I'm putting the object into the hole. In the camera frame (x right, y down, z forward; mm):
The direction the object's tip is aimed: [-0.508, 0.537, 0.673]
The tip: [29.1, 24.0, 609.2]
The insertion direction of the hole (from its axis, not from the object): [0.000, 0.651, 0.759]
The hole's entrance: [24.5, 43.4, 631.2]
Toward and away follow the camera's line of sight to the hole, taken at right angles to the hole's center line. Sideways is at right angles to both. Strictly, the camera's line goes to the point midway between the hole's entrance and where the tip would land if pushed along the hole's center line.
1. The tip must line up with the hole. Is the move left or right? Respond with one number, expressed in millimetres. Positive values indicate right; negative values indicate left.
-4.6

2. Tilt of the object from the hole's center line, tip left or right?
Left

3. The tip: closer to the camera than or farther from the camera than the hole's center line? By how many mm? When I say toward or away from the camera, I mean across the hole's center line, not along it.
Farther, 0.7 mm
